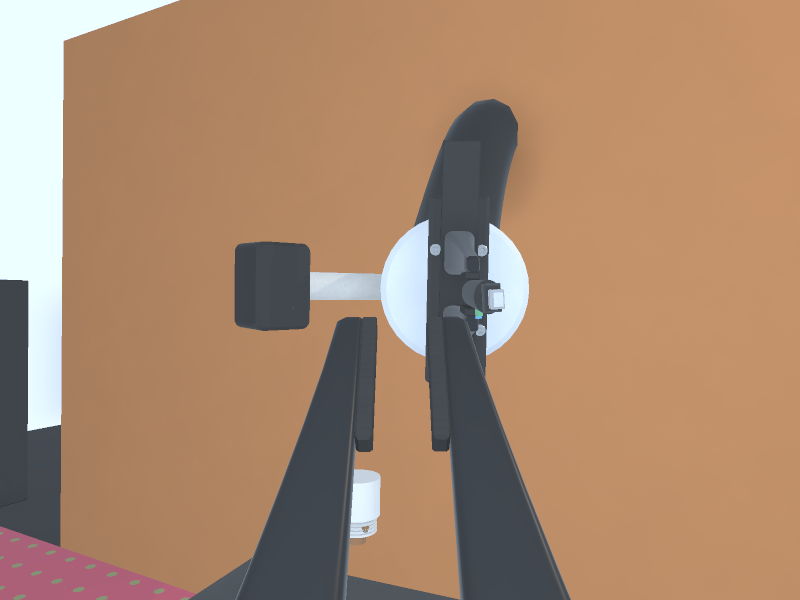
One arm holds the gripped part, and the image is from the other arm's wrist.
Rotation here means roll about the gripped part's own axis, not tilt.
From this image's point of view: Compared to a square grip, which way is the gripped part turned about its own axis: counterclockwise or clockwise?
counterclockwise
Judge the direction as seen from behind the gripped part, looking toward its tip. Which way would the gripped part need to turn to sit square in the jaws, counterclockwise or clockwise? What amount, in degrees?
counterclockwise, 5°
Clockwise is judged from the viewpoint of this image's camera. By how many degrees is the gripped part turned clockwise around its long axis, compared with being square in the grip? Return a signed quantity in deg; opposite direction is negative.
-5
